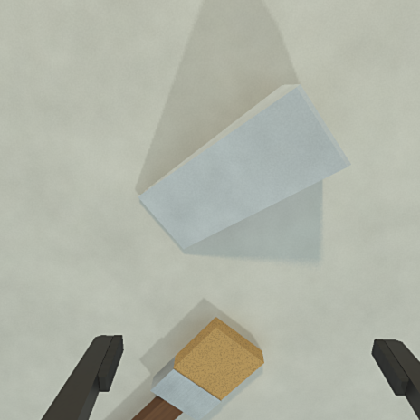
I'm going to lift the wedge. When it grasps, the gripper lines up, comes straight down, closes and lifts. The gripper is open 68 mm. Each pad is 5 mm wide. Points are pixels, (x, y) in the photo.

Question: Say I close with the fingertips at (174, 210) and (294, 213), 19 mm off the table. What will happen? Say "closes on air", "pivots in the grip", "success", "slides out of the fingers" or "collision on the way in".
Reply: slides out of the fingers
